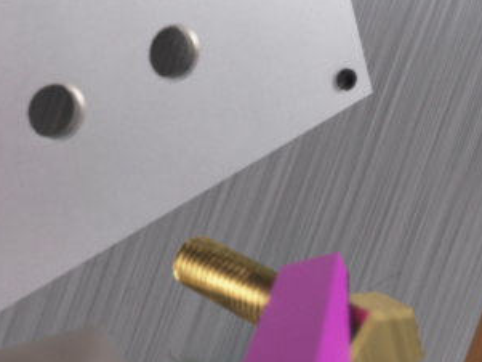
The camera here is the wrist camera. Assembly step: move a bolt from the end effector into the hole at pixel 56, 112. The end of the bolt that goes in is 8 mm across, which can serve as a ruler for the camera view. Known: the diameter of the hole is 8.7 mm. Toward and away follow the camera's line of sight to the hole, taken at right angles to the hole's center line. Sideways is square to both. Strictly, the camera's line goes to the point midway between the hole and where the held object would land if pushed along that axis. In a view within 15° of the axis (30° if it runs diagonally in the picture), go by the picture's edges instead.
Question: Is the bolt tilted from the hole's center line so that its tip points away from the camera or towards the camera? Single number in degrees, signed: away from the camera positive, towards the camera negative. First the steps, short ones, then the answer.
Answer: If it were straight, the bolt would be seen about 37° from end-on
It's seen about 39° from end-on
Its back end leans 39 - 37 = 2° away from the camera, so its tip points towards the camera
=> -2
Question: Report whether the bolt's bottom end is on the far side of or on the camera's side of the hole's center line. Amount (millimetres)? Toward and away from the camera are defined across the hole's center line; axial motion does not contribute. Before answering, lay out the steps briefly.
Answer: Tip at [194, 260], hole at [56, 112]
Gap along the axis ≈ 26.4 mm
Pushed straight in, it lands at [109, 213]
Its miss has a component of 94.4 px away from the camera
Scale that way ≈ 5.58 px/mm
Offset = 94.4 / 5.58 = 16.9 mm
=> Far side, 16.9 mm
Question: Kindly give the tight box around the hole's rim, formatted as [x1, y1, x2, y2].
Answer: [29, 84, 82, 139]
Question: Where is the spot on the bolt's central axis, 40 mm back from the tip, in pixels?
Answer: [382, 359]
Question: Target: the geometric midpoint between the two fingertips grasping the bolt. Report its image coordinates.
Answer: [337, 318]
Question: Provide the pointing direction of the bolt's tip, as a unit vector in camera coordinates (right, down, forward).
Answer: [-0.66, -0.25, 0.71]
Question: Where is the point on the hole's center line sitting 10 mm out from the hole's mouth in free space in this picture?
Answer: [85, 125]
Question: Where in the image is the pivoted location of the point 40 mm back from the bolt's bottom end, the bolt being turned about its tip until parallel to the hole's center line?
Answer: [373, 361]
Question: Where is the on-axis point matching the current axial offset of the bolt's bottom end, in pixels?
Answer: [140, 150]
